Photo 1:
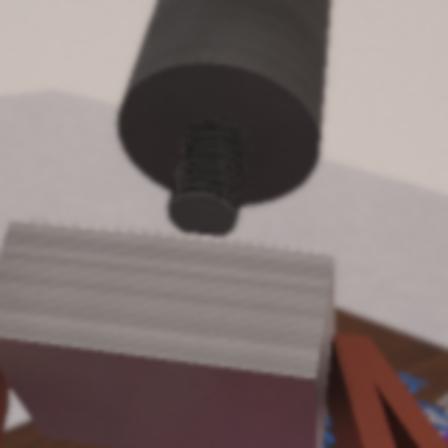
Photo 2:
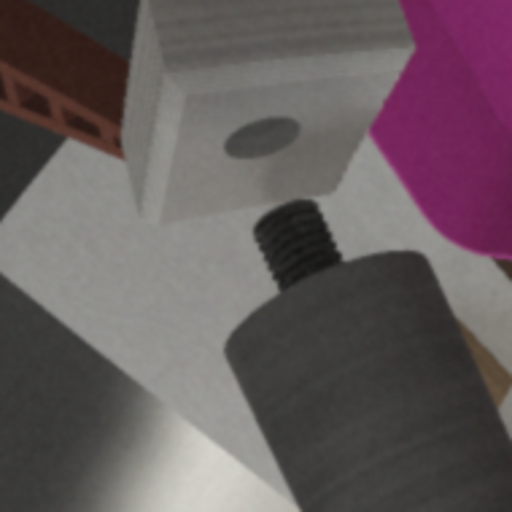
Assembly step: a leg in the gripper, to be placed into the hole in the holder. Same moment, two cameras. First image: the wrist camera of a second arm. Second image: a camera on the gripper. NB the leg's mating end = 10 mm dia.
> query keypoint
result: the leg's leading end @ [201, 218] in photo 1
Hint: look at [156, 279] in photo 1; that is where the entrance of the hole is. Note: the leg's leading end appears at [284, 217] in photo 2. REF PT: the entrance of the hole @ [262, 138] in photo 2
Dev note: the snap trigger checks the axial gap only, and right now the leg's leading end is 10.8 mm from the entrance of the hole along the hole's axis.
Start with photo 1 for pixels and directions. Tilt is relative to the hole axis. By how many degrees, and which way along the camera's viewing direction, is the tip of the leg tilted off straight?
7° toward the camera
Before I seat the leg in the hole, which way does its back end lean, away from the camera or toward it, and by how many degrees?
Away from the camera, by 7 degrees.
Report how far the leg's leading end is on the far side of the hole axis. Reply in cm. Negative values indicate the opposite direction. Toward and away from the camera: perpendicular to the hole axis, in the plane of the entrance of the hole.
0.01
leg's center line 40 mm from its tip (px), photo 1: [240, 29]
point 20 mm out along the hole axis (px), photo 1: [186, 156]
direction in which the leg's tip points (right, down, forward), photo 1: [-0.18, 0.84, -0.51]
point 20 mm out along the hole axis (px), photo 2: [301, 266]
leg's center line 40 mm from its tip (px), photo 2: [407, 478]
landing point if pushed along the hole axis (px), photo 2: [264, 151]
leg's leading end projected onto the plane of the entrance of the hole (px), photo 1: [186, 287]
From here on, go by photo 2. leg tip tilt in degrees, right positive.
-7
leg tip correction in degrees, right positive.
7
